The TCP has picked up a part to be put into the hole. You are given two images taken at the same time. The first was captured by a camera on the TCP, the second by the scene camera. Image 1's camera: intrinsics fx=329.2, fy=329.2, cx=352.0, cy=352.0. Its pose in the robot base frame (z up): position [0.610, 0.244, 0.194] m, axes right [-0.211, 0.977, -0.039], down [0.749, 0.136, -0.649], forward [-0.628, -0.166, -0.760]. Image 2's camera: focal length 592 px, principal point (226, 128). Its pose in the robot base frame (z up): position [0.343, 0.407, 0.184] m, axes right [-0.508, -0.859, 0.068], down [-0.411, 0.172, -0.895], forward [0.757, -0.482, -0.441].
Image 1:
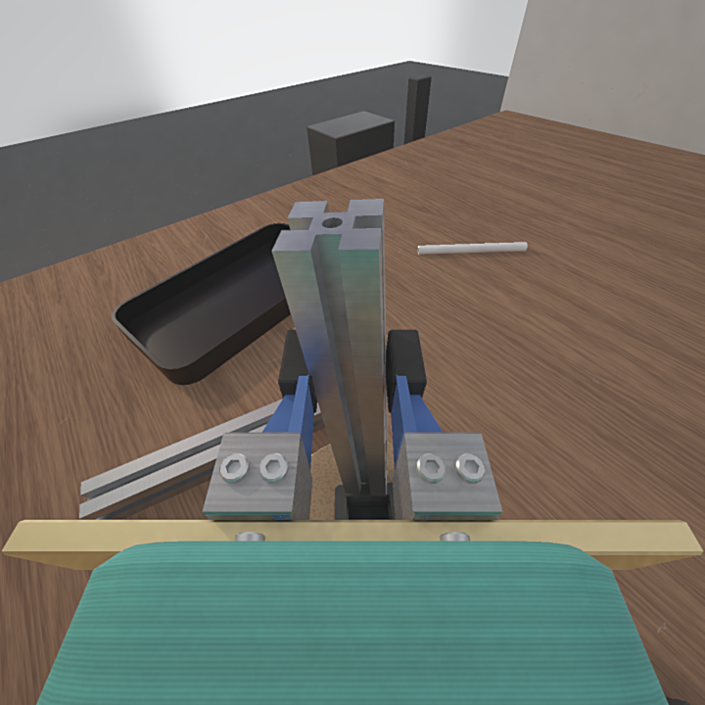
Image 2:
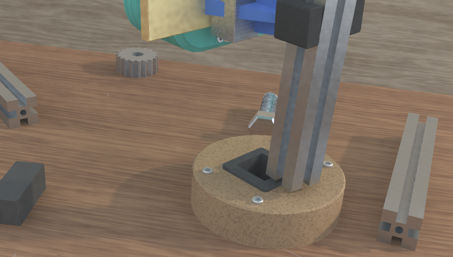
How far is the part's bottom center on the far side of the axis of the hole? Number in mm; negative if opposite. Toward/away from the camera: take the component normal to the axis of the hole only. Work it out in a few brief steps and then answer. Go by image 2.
Image 2: bottom at (292, 178), hole at (263, 166)
Image 1: bottom at (367, 474), hole at (369, 518)
Let g be the gap along the axis, d the offset away from image 2's camera, and s the offset to the right in image 2
s ≈ 16.0 mm
In image 2 it looks -4.4 mm out along the axis: 0.87 g + 0.49 d - 0.01 s = -4.4
In image 1 it looks 20.2 mm out along the axis: 0.24 g - 0.64 d + 0.73 s = 20.2
Solving: g = 2.2 mm, d = -12.5 mm
So: -12.5
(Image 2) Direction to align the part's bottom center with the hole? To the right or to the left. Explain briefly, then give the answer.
Bottom at (292, 178), hole at (263, 166)
Gap along the axis ≈ 2.2 mm
Pushed straight in, it lands at (291, 181)
Its miss has a component of 29.9 px to the right
Scale that way ≈ 1.87 px/mm
Offset = 29.9 / 1.87 = 16.0 mm
So: left
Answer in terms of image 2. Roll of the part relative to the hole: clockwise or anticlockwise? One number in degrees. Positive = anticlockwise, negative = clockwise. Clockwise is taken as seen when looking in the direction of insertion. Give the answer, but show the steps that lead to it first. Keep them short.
Across its bottom, its midline runs from (279, 169) to (305, 187)
Matched to the hole, that would run from (277, 170) to (307, 186)
So it's rolled about 8° clockwise
So: -8
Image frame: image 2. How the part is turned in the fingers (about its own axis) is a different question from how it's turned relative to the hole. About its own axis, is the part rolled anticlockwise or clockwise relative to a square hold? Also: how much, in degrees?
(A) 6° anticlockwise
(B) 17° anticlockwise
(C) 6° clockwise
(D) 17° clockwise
C
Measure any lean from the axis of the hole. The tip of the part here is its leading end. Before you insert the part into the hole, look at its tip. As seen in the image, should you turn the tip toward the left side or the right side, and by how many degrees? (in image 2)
The right side, 2 degrees
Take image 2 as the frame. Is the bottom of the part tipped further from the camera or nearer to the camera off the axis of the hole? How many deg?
nearer, 2°
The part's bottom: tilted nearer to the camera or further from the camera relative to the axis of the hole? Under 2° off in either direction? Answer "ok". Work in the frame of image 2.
ok
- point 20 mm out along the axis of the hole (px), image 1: (369, 506)
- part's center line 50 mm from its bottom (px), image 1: (360, 425)
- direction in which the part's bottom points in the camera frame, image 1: [0.09, 0.66, 0.75]
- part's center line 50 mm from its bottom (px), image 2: (308, 89)
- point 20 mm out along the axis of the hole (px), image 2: (267, 133)
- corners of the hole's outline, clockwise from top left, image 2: (235, 164), (262, 153), (291, 168), (264, 181)
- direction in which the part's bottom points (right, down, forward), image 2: [-0.11, 0.90, 0.42]
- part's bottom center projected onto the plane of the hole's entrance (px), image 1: (367, 475)
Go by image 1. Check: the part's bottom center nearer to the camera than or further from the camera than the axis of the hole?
further
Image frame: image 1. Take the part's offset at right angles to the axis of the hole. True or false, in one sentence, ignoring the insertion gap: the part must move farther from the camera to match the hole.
False, it must not move farther from the camera.
